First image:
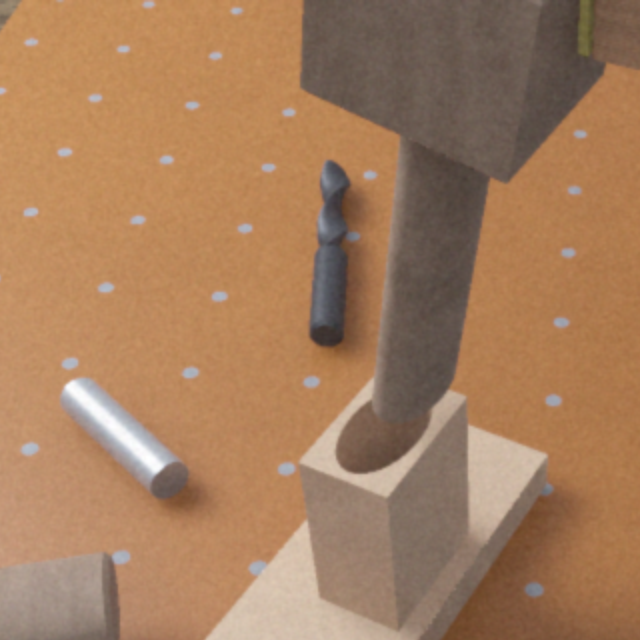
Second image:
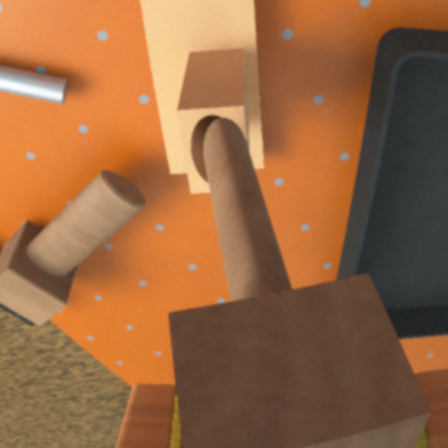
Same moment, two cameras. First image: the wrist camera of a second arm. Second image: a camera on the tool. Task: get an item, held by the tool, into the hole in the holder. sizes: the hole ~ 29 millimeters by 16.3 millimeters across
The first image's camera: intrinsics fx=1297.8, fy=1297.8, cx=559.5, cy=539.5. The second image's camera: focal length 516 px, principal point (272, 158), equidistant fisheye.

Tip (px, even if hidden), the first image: (414, 385)
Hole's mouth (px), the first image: (385, 428)
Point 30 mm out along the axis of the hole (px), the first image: (375, 316)
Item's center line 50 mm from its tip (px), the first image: (442, 192)
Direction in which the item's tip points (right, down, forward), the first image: [-0.19, 0.59, 0.78]
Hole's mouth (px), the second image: (215, 152)
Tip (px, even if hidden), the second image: (225, 152)
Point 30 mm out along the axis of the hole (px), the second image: (211, 213)
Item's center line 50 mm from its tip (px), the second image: (255, 271)
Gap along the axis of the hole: 9 mm
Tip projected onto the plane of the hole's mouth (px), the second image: (226, 136)
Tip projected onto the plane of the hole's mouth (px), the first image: (416, 417)
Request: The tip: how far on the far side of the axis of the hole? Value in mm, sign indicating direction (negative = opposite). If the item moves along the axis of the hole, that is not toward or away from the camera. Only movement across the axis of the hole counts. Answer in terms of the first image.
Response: 3
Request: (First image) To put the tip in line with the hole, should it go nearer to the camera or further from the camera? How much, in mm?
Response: Nearer, 3 mm
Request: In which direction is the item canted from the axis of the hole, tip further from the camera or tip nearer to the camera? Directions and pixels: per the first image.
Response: Further
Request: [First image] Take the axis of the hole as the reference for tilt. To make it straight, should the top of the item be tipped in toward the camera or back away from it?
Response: It should be tipped 5 degrees back away from the camera.
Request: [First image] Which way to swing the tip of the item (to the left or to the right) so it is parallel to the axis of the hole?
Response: Right
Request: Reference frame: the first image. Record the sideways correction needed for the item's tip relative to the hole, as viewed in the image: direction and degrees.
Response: Right, 8°
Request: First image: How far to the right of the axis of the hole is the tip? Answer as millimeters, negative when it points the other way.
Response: 7
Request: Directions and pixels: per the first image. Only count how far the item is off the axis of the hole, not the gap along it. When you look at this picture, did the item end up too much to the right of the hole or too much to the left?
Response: right
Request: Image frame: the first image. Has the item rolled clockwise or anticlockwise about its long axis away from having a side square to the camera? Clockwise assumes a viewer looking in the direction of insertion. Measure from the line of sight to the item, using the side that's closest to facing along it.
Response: Clockwise
